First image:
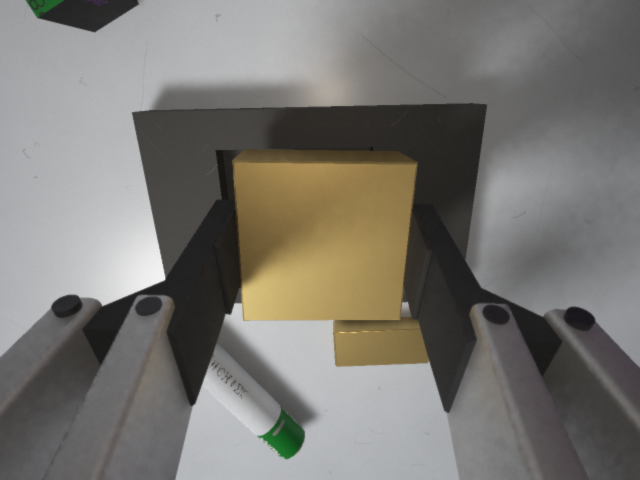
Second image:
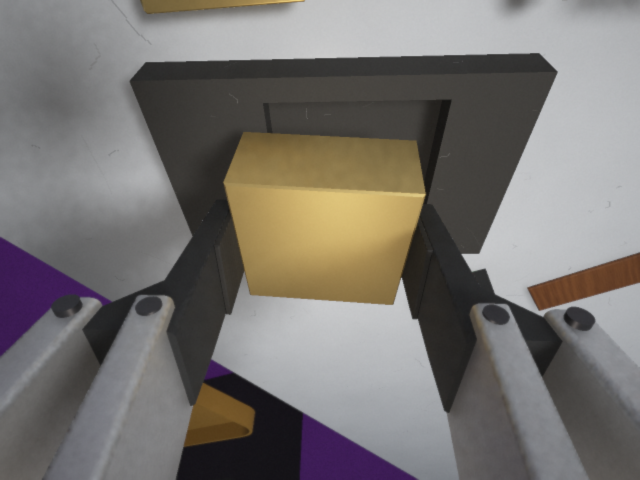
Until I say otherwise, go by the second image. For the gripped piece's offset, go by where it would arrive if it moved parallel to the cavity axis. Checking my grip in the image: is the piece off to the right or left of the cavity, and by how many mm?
Left, 9.0 mm
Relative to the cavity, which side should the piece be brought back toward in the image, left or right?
Right
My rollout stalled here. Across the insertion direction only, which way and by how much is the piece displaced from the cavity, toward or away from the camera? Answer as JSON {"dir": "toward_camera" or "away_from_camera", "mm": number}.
{"dir": "away_from_camera", "mm": 2.8}
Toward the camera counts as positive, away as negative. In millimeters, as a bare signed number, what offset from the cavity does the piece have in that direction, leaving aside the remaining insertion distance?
-2.8
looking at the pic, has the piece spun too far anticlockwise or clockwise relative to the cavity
clockwise
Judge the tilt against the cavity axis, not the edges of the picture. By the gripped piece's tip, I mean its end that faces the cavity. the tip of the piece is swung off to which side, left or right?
right
